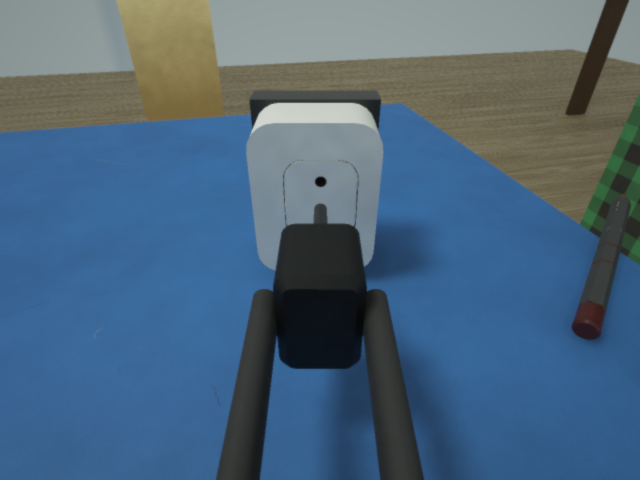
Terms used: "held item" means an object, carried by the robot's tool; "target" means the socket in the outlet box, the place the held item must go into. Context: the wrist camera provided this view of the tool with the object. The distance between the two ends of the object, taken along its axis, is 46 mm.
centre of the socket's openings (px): (320, 202)
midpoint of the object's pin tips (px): (320, 232)
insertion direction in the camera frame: [0.00, -0.57, 0.82]
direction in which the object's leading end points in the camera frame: [0.00, -0.57, 0.82]
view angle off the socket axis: 30°
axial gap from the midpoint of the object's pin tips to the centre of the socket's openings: 28 mm
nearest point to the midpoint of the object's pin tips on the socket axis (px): (320, 242)
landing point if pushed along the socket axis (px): (320, 193)
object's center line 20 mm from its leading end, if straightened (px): (320, 268)

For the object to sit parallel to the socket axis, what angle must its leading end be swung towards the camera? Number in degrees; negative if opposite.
0

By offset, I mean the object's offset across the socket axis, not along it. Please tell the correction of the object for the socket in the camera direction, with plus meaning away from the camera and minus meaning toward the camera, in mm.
+4 mm

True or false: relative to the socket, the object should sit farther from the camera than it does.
True

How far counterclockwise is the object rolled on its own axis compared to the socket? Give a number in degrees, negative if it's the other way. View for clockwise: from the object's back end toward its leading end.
0
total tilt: 0°
